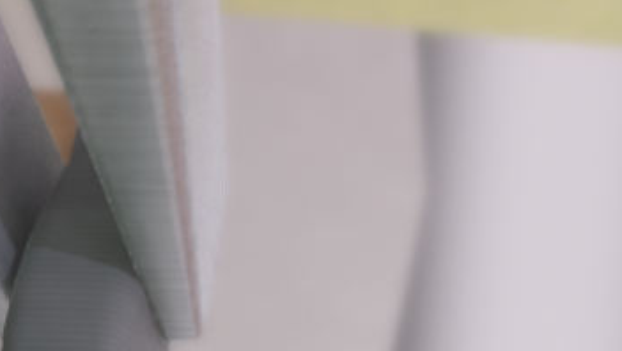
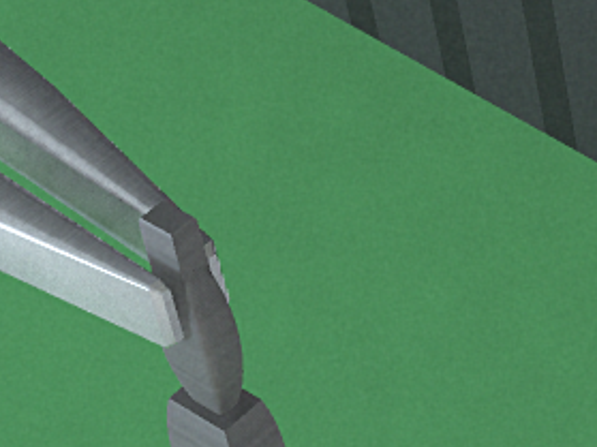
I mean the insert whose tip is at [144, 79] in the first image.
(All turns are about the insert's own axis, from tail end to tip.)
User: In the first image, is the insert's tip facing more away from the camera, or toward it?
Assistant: away
